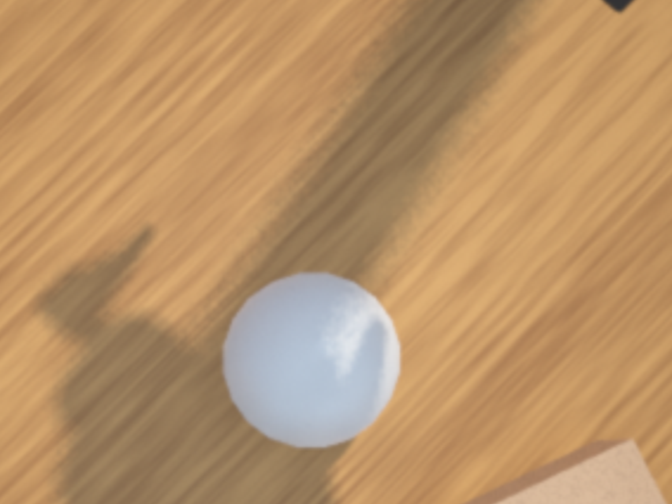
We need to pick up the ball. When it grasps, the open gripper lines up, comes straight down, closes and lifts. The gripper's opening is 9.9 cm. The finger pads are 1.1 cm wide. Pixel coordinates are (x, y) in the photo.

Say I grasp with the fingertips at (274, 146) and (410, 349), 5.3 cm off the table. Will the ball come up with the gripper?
No
